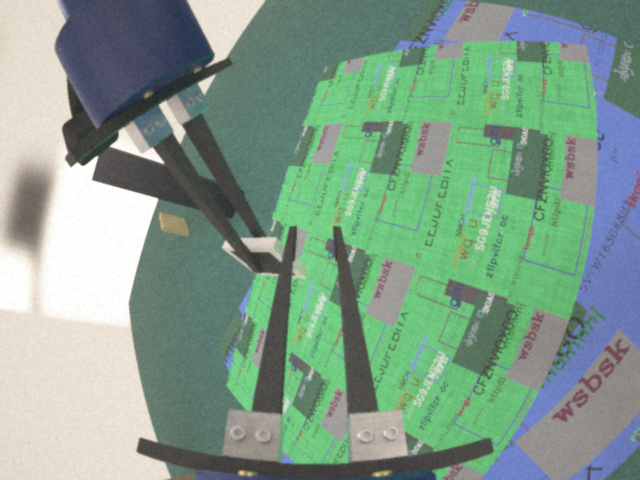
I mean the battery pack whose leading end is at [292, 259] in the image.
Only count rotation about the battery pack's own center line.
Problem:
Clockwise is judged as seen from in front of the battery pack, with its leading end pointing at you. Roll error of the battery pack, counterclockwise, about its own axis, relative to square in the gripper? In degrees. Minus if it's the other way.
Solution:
13.5
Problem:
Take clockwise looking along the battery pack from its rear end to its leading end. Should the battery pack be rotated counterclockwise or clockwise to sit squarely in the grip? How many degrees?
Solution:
counterclockwise, 13.5 degrees
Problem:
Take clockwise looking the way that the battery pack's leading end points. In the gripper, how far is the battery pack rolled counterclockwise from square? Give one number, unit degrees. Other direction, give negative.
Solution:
-13.5
